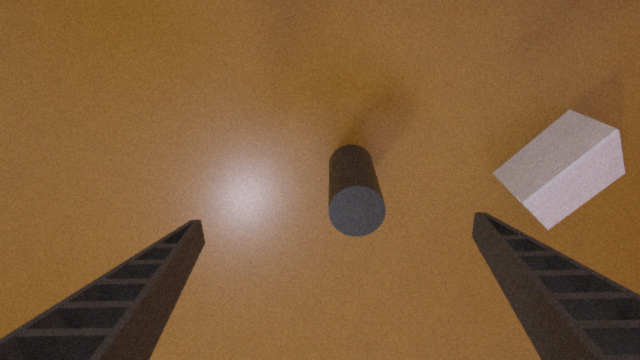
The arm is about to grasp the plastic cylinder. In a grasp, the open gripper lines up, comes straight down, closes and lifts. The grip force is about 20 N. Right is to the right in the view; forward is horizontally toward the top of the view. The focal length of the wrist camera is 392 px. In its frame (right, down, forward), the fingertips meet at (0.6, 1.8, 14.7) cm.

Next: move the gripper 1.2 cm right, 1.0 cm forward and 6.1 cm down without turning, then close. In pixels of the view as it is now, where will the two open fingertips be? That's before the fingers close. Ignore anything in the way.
(259, 153) and (459, 147)

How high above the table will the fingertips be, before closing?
2.5 cm

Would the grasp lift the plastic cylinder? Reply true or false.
false

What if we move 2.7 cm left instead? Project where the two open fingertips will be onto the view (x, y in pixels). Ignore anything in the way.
(133, 230) and (400, 223)

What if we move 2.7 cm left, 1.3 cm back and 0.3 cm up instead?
(136, 264) and (399, 258)

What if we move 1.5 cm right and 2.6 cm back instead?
(248, 287) and (501, 282)

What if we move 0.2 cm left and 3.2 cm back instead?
(208, 299) and (456, 295)

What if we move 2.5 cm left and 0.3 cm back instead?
(138, 236) and (403, 230)

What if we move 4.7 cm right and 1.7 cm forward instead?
(326, 192) and (614, 184)

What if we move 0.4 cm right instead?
(212, 231) and (483, 224)

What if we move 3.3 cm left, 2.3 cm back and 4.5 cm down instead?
(169, 223) and (368, 218)
